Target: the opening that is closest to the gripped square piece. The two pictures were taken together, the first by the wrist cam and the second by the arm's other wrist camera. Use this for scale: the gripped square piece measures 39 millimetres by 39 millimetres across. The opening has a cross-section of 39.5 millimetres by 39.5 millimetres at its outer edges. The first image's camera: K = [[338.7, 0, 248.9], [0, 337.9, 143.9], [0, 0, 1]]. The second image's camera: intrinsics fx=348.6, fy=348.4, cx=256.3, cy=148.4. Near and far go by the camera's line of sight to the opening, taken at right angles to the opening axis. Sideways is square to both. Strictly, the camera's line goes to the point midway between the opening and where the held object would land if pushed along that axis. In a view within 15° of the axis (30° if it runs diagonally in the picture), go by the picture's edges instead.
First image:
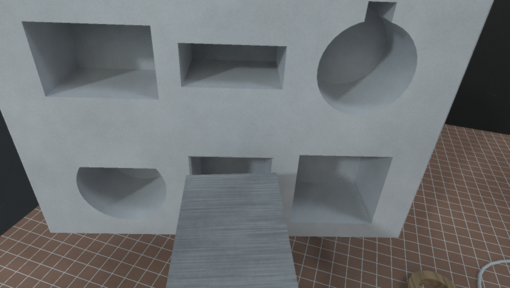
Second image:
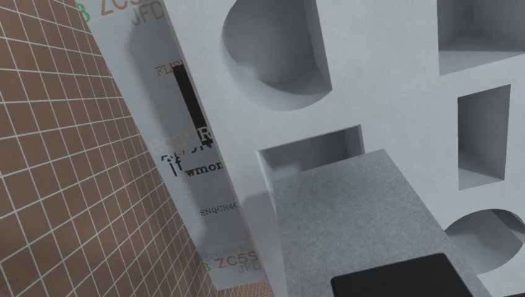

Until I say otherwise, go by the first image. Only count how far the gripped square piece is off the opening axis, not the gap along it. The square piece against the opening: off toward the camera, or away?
toward the camera

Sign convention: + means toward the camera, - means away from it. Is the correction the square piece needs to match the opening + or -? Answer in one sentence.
The correction is -.

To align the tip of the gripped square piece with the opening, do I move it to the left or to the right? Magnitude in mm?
Left, 1.1 mm

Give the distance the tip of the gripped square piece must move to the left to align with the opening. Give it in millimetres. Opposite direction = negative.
1.1

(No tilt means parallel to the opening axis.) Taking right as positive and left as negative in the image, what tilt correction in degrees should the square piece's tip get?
2°

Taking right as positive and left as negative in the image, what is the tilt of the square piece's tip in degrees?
-2°

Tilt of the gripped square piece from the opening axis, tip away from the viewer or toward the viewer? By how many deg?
Away, 1 degree

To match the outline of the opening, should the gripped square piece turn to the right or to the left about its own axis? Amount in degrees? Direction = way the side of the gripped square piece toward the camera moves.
Right, 2 degrees

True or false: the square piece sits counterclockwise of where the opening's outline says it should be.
True.

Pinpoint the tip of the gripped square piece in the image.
(232, 207)

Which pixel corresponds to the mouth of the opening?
(231, 189)

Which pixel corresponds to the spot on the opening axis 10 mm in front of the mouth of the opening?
(230, 203)

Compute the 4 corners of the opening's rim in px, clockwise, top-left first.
(190, 157), (272, 159), (267, 218), (194, 216)

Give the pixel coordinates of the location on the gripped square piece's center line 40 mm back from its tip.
(233, 282)

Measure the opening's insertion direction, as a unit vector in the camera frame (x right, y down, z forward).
[-0.01, -0.55, 0.84]

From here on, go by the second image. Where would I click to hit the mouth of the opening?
(317, 181)

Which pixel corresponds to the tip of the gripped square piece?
(337, 207)

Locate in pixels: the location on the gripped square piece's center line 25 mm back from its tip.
(357, 259)

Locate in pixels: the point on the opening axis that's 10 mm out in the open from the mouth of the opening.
(321, 195)

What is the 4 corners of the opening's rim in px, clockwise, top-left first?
(258, 152), (358, 127), (371, 207), (282, 227)

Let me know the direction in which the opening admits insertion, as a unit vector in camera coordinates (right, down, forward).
[-0.02, -0.47, 0.88]

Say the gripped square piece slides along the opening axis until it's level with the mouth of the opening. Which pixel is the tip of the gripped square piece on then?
(328, 181)

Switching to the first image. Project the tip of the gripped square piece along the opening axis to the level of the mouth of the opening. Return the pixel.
(233, 183)

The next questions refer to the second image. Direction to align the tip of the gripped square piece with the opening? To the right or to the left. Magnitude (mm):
Left, 4.3 mm

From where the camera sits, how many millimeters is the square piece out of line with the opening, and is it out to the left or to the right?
4.3 mm, to the right
